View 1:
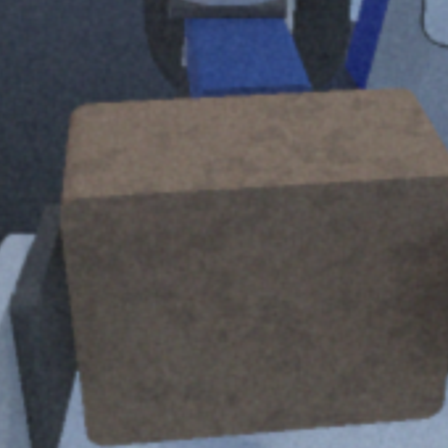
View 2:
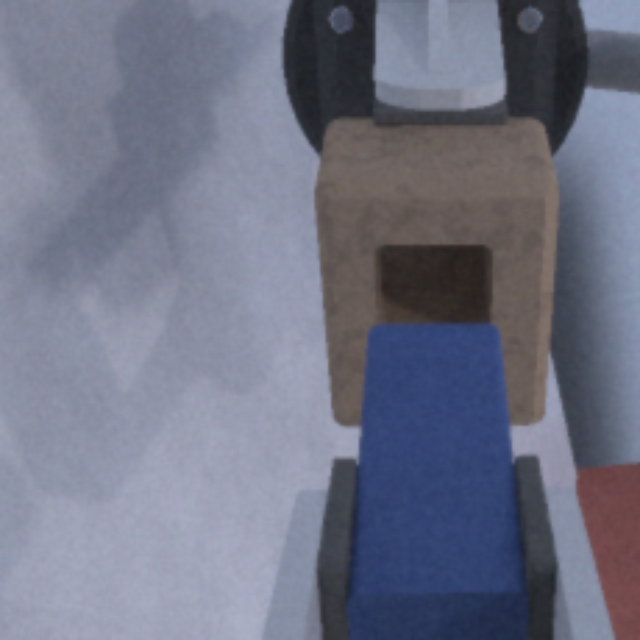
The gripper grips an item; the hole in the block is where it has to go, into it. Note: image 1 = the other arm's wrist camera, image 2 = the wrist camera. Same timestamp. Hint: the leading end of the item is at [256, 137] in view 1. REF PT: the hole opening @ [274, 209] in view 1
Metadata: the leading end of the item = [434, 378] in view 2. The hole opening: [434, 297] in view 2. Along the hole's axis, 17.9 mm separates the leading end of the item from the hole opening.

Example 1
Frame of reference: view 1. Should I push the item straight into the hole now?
Yes. It's lined up and straight, so slide it straight in.

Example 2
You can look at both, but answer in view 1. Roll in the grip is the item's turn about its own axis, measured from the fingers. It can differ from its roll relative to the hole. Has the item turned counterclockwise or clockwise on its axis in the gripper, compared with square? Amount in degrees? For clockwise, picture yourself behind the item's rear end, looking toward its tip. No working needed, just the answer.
0 degrees

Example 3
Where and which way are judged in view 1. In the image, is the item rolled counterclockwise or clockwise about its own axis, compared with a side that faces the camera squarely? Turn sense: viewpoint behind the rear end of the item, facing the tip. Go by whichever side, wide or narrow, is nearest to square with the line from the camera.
Counterclockwise

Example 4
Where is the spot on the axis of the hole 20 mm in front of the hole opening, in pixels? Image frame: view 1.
[254, 129]

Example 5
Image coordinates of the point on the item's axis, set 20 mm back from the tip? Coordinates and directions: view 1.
[240, 73]

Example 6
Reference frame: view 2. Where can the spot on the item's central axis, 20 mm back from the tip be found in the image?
[436, 497]

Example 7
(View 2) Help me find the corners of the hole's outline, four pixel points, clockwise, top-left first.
[373, 245], [493, 244], [490, 345], [378, 346]

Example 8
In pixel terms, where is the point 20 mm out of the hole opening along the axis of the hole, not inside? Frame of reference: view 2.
[435, 390]

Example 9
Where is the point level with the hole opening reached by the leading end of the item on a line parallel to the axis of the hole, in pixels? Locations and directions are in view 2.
[433, 296]

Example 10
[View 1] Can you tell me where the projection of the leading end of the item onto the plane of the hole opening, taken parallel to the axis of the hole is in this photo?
[274, 209]
